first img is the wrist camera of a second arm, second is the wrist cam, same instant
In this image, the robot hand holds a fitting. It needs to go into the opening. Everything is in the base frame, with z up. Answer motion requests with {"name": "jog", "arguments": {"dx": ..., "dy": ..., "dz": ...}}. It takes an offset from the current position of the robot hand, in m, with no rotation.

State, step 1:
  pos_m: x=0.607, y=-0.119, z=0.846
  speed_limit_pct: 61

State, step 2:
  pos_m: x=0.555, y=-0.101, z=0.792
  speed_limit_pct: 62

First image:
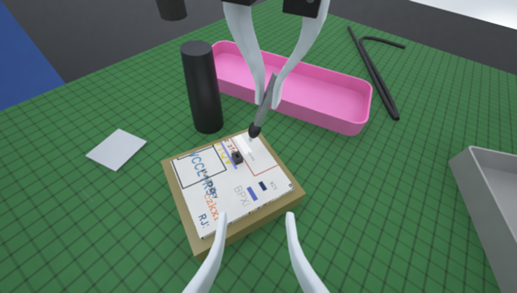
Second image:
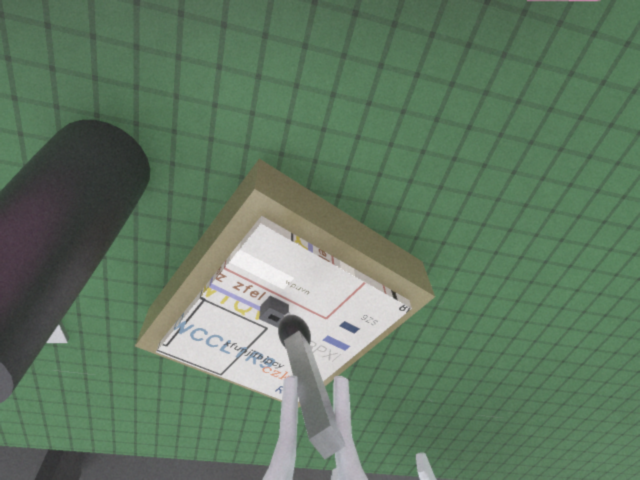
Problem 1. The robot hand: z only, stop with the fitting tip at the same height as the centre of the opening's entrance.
{"name": "jog", "arguments": {"dx": 0.000, "dy": 0.000, "dz": -0.012}}

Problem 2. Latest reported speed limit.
62%

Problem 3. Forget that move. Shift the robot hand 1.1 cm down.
{"name": "jog", "arguments": {"dx": 0.000, "dy": 0.000, "dz": -0.011}}
